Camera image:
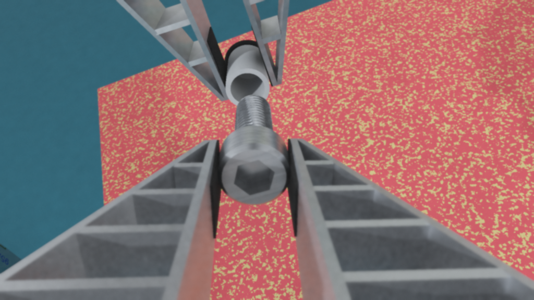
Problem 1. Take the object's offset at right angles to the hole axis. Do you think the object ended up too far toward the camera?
No
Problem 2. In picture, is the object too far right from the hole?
Yes
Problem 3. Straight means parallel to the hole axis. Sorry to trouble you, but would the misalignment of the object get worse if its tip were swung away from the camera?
Yes
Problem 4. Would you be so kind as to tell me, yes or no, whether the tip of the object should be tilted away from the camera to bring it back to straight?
No
